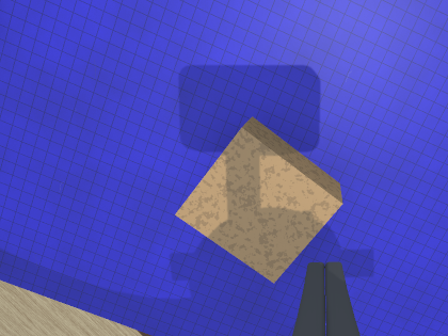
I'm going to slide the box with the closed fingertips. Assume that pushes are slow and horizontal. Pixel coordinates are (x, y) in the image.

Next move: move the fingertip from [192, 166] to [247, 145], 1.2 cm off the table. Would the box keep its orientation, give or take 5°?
No.
